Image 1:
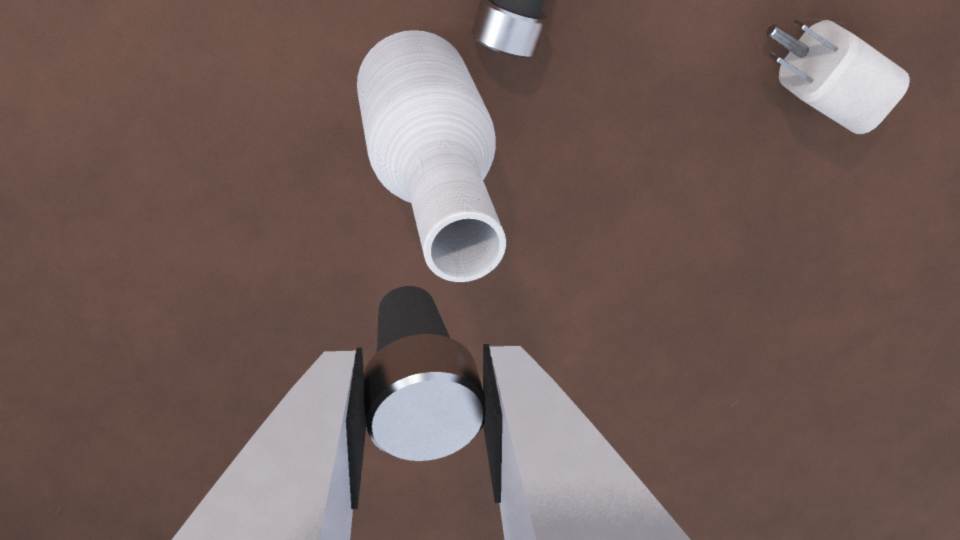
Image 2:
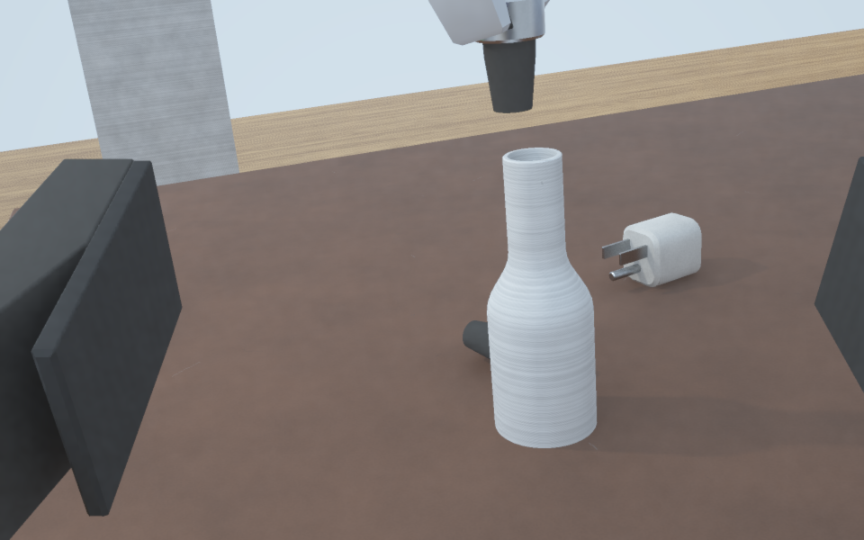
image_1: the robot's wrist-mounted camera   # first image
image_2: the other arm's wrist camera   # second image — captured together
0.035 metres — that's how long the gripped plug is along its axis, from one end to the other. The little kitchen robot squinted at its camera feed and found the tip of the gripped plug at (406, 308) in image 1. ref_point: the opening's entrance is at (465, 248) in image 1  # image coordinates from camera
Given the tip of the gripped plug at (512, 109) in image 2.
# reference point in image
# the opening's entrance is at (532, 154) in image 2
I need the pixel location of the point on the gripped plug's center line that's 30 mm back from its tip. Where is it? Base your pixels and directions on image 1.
(424, 402)
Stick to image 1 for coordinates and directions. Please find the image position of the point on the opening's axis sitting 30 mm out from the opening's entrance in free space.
(489, 324)
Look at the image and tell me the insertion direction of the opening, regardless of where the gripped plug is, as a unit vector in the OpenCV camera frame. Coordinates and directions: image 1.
[-0.19, -0.56, 0.80]
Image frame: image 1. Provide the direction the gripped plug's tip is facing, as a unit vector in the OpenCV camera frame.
[-0.19, -0.56, 0.80]
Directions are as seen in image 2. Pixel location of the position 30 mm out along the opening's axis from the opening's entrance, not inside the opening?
(527, 66)
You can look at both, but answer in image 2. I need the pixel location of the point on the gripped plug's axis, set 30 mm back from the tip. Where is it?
(507, 13)
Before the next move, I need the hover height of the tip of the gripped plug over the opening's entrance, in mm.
19.4 mm
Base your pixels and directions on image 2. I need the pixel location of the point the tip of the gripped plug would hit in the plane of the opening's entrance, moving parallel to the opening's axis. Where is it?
(516, 167)
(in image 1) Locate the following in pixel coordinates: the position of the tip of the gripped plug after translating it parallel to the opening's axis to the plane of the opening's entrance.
(397, 260)
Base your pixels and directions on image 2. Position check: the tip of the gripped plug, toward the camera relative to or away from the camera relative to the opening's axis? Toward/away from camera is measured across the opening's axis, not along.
Toward
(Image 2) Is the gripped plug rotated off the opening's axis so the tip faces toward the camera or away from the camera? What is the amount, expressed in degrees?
0 deg
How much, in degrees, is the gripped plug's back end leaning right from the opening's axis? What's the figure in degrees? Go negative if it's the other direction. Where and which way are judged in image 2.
0
